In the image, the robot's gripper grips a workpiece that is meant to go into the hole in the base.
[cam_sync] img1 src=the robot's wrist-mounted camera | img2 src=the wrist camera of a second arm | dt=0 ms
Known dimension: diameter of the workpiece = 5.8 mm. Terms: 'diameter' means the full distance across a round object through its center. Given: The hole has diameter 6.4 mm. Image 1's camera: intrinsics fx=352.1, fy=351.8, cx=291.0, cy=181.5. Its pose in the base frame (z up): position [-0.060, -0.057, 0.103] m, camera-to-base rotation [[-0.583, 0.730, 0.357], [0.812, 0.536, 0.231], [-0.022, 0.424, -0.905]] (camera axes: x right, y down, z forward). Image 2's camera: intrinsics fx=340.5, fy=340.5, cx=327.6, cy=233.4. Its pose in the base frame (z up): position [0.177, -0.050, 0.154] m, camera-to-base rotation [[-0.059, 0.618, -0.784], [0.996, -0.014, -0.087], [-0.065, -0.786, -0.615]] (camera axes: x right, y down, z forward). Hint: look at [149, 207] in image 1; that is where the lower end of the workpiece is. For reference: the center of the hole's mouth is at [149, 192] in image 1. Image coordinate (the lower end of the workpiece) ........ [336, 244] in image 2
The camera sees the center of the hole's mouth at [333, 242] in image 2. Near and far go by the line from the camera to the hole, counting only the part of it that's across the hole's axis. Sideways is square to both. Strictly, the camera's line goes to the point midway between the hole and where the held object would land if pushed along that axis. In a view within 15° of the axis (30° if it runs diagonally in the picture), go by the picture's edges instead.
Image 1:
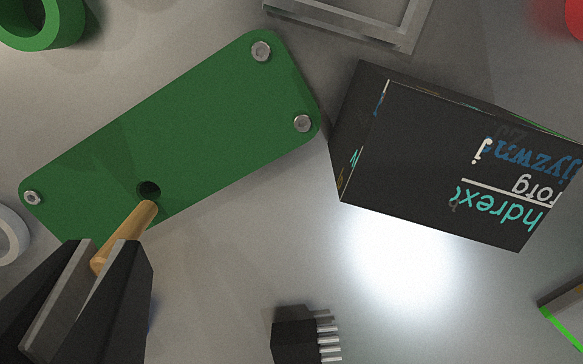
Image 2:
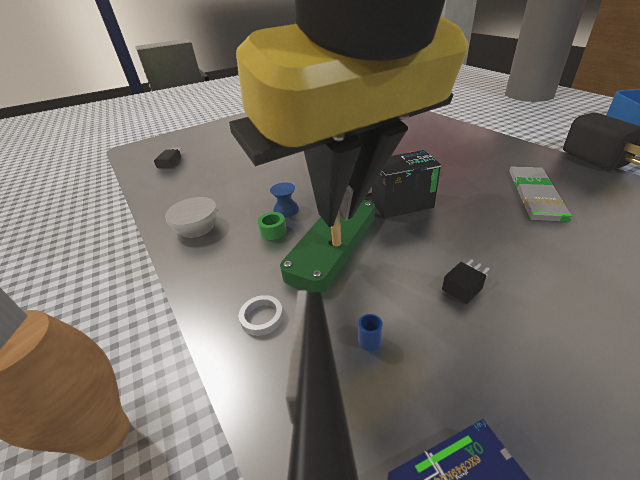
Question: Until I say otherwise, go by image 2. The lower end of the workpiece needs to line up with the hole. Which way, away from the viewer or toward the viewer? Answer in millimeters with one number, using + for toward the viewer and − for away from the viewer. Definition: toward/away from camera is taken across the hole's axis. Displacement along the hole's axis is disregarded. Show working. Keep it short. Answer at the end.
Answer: Image 2: tip at [336, 244], hole at [333, 242]
Image 1: tip at [149, 207], hole at [149, 192]
Let g be the gap along the axis, d the offset away from image 2's camera, and s the offset to the right in image 2
s ≈ 2.0 mm
In image 2 it looks -1.6 mm out along the axis: 0.77 g + 0.63 d = -1.6
In image 1 it looks 3.4 mm out along the axis: 0.57 g - 0.8 d - 0.18 s = 3.4
Solving: g = 1.1 mm, d = -3.9 mm
Final answer: -3.9

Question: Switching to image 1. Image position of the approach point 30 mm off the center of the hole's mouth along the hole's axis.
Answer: [95, 254]

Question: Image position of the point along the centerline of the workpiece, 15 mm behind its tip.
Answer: [126, 235]

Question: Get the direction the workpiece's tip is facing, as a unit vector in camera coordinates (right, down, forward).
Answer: [0.02, -0.42, 0.91]

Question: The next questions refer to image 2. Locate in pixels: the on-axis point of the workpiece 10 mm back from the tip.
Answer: [336, 232]

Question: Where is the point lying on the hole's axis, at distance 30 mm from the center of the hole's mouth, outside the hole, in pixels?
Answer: [330, 204]

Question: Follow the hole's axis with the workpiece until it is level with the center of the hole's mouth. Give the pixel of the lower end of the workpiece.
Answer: [337, 245]

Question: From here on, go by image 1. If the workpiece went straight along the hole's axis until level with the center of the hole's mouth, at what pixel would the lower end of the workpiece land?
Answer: [150, 205]

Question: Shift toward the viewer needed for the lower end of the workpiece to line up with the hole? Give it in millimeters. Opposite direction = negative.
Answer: 3.5

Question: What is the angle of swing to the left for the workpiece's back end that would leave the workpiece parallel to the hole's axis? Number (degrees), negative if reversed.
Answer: 0
